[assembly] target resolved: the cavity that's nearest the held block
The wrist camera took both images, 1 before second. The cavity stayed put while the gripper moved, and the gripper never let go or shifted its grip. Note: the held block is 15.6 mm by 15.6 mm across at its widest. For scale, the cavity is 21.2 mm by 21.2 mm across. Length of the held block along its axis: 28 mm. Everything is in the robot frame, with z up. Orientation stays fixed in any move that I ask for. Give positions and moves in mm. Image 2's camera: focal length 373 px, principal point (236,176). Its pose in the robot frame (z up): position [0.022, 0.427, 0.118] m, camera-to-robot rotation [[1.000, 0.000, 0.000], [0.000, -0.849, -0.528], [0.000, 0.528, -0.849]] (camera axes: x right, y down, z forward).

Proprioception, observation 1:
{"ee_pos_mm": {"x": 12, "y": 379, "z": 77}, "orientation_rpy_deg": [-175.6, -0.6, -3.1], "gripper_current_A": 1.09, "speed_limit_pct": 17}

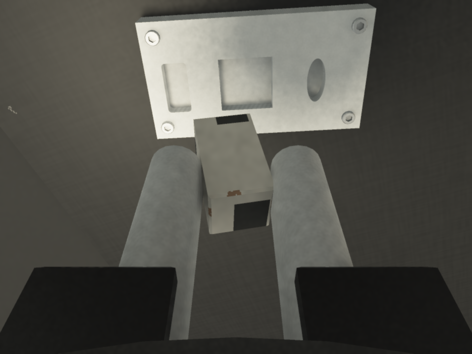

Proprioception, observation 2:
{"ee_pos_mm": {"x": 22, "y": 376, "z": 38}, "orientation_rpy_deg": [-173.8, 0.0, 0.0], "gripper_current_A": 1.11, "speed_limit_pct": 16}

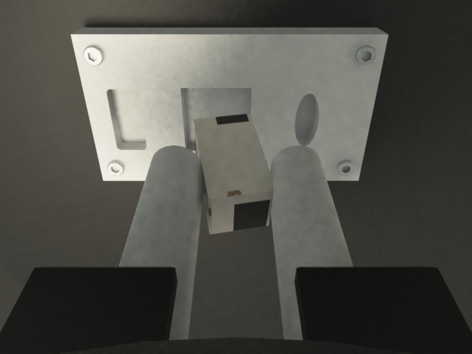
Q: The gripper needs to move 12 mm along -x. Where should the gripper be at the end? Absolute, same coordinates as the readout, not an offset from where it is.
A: {"x": 10, "y": 376, "z": 38}
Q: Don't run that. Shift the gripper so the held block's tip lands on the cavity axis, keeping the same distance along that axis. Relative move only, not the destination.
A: {"x": -2, "y": 0, "z": 0}
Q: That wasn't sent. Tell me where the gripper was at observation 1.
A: {"x": 12, "y": 379, "z": 77}
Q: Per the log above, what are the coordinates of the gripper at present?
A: {"x": 22, "y": 376, "z": 38}
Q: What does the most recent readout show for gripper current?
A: 1.11 A
